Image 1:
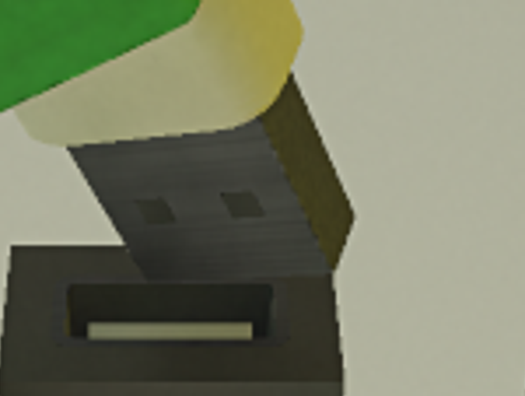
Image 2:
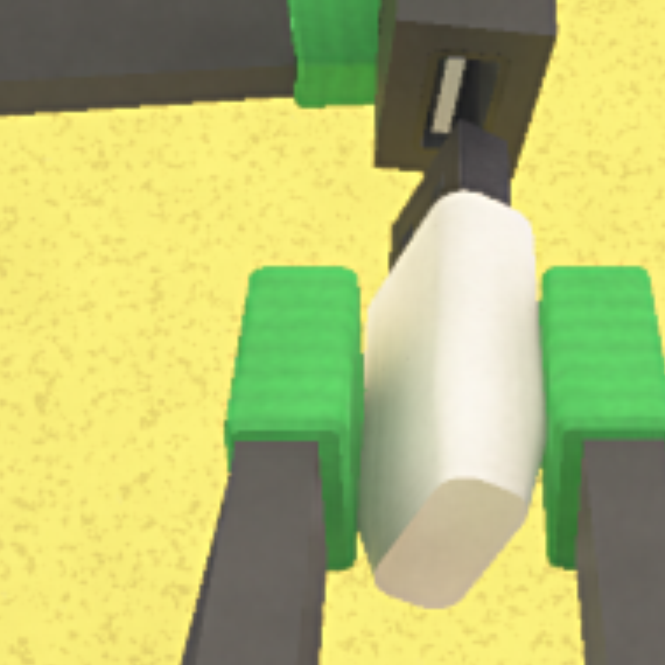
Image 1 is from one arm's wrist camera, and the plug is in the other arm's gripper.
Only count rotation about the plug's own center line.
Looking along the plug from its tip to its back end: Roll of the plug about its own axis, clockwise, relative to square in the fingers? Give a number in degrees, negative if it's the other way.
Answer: -29.0
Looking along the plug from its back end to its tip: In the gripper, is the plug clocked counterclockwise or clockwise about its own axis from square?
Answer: Clockwise
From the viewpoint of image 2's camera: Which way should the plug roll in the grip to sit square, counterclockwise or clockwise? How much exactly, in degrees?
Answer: 29.0° counterclockwise
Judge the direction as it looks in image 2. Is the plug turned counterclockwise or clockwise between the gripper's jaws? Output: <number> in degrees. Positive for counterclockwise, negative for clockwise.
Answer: -29.0
